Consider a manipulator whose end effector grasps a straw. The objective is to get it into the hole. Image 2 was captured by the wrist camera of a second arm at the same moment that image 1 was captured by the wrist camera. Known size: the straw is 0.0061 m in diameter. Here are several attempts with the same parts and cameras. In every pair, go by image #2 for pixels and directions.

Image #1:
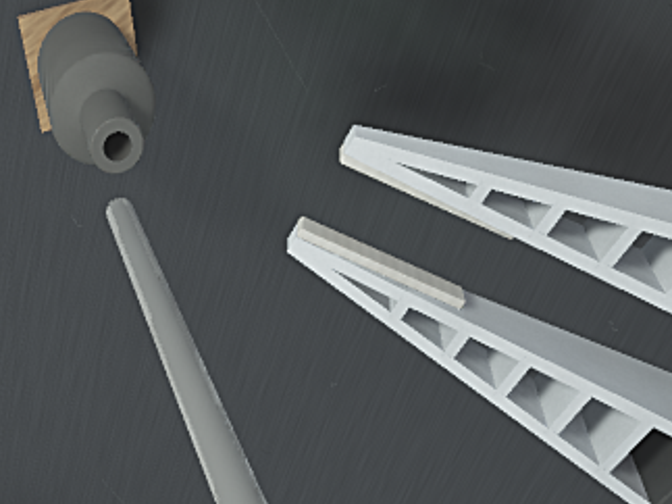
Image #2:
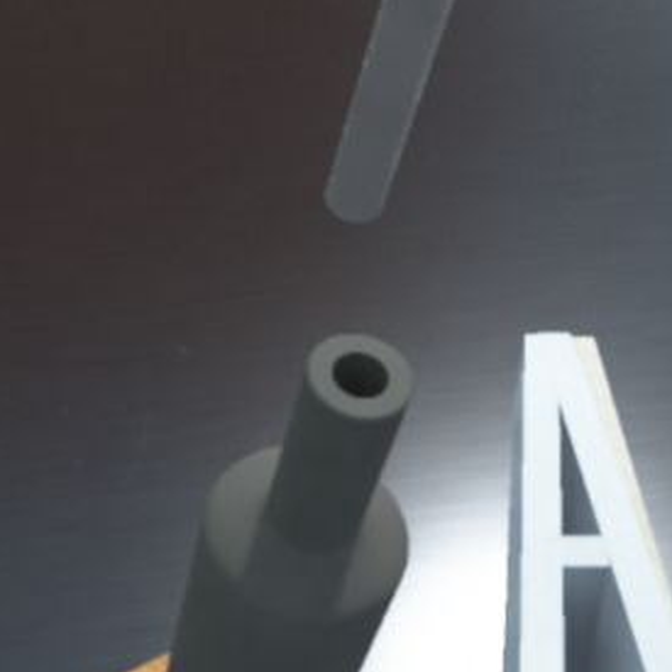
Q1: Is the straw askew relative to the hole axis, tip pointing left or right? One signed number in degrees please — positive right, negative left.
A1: -1

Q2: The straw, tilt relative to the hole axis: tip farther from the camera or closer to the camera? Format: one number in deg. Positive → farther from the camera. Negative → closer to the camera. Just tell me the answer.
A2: 0

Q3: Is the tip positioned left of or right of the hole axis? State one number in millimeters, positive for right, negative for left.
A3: -6.7
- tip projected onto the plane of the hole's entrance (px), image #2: (304, 369)

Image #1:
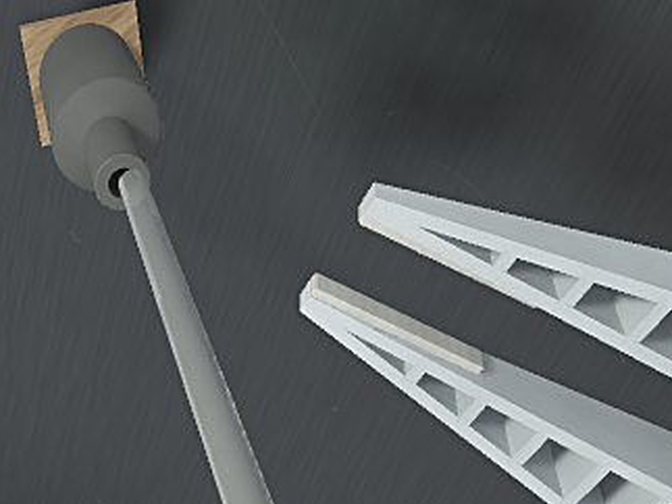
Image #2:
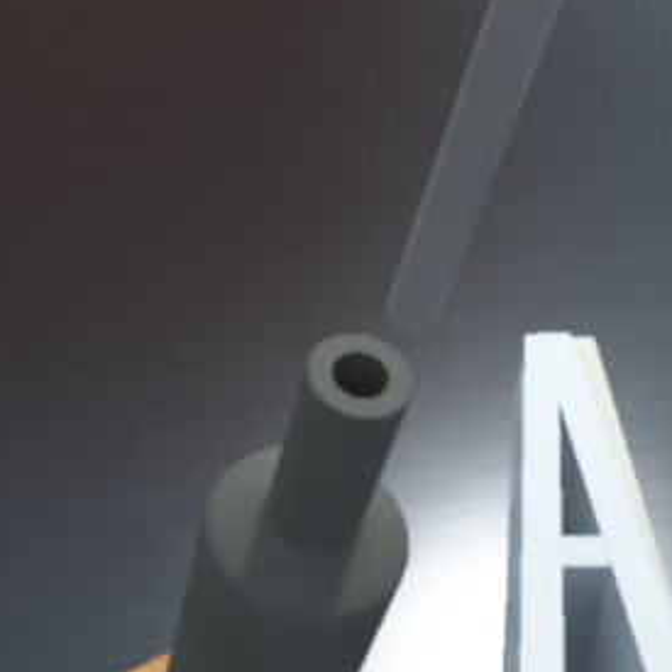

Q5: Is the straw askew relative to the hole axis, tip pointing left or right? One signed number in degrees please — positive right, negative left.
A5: 0

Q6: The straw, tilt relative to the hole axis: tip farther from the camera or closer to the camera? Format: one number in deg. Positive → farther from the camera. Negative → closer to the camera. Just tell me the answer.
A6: 0

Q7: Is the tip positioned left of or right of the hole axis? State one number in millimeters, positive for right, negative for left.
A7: +3.3
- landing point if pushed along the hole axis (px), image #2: (390, 371)

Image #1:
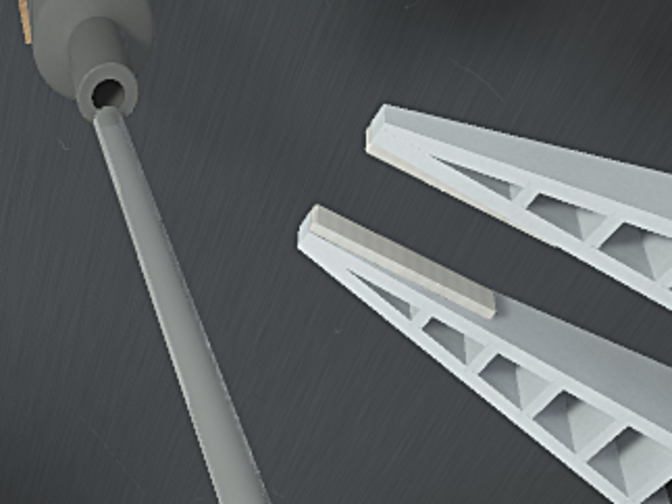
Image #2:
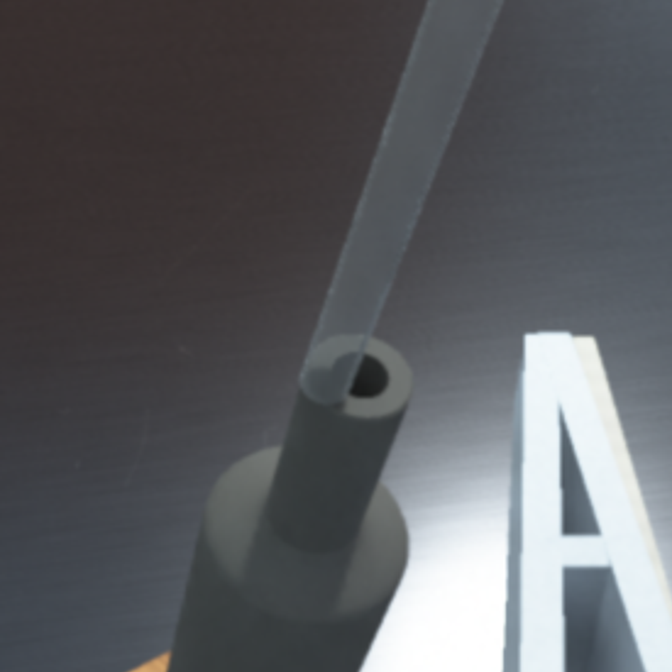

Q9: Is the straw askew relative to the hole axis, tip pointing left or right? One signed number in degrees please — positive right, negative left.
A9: -2

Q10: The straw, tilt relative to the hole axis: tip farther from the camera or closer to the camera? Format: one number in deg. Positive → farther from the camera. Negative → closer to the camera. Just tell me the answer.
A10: +2

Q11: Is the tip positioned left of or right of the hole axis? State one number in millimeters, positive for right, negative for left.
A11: -3.8
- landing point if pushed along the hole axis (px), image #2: (324, 384)

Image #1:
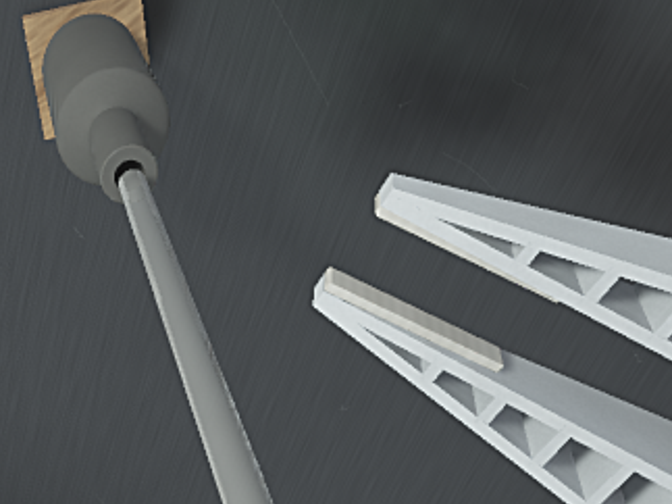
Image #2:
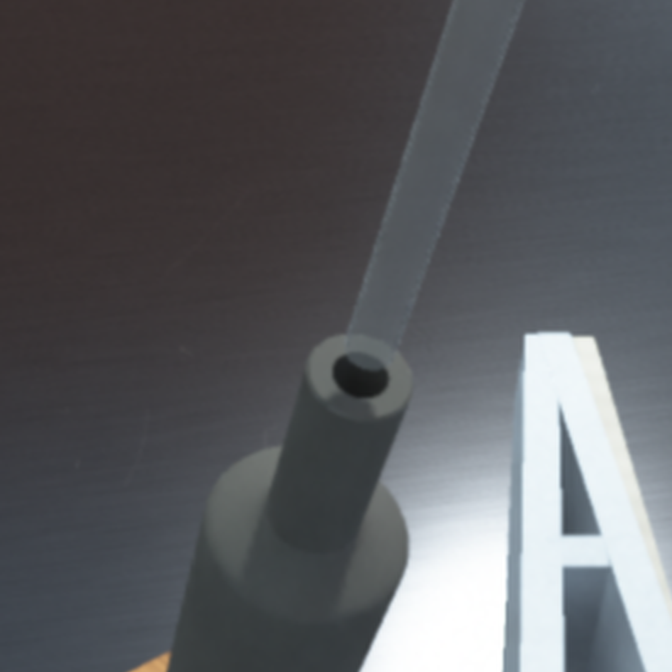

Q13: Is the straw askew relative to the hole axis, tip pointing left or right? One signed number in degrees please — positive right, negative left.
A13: 0

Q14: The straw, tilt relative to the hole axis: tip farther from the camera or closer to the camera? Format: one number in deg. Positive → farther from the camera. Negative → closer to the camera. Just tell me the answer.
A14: 0

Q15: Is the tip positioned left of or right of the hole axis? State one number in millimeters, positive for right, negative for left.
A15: 0.0
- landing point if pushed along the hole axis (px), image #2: (360, 375)

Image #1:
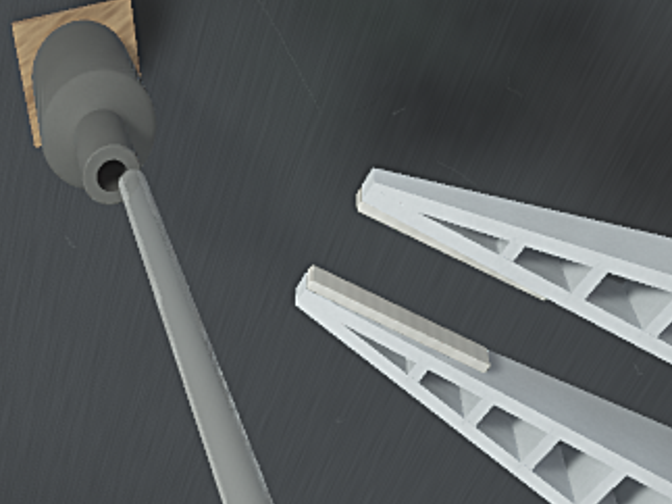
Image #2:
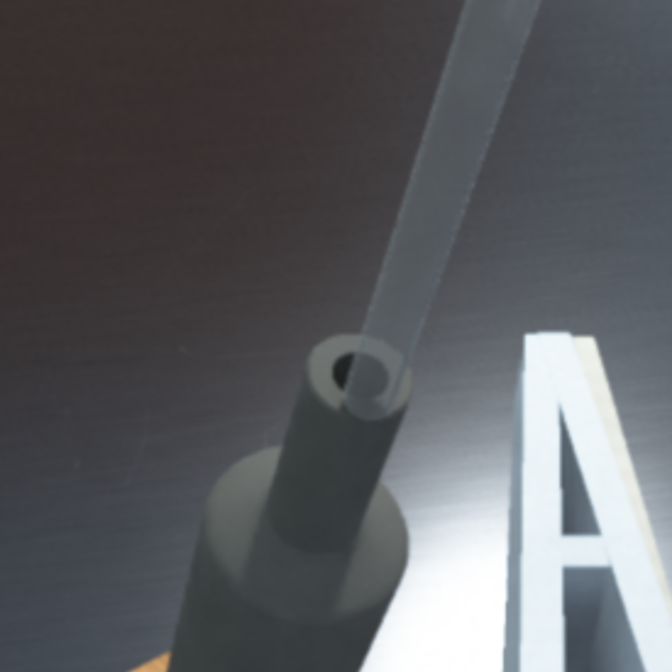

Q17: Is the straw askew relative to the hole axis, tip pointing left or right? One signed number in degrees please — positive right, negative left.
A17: +1

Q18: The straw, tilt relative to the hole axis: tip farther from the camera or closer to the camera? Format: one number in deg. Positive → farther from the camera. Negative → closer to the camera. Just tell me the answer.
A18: +1

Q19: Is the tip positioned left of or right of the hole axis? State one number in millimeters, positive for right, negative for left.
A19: +1.8
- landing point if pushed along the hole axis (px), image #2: (366, 406)
